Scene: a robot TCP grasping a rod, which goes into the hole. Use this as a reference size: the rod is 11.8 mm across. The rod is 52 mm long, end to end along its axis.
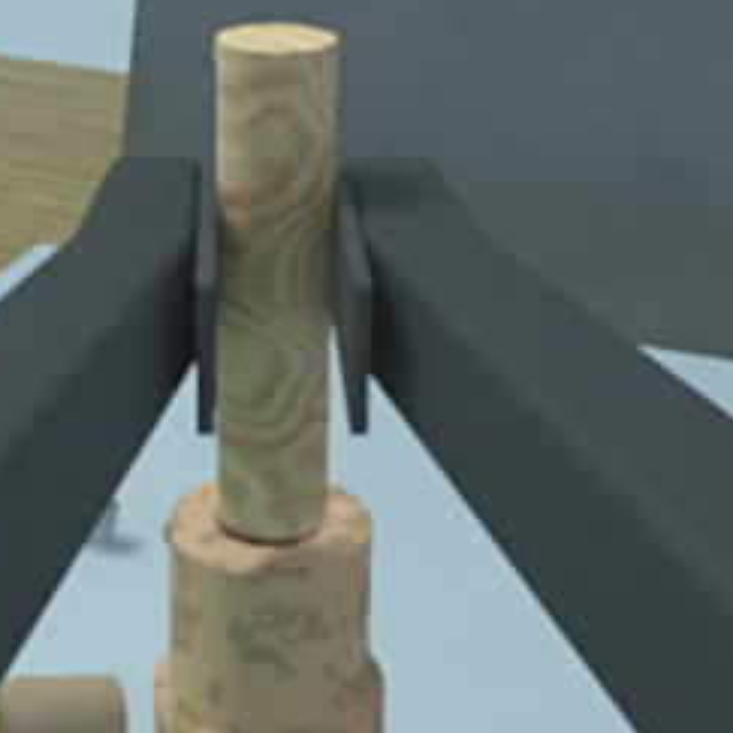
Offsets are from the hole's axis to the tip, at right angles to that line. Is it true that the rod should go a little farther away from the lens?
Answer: Yes
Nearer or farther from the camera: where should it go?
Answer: farther
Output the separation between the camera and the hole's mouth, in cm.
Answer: 19.4 cm
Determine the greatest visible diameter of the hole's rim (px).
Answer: 106 px
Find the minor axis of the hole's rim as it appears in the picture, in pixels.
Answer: 54 px
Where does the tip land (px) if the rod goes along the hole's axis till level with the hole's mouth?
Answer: (271, 567)
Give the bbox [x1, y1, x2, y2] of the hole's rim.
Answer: [217, 491, 323, 545]
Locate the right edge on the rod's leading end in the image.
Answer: (327, 510)
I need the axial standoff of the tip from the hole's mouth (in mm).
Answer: 7.0 mm
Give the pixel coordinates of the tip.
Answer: (272, 509)
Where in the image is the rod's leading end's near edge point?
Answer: (272, 538)
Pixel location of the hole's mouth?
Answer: (270, 517)
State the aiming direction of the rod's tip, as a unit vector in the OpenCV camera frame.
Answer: [0.00, 0.96, 0.27]
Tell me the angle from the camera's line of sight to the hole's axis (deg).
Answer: 60°
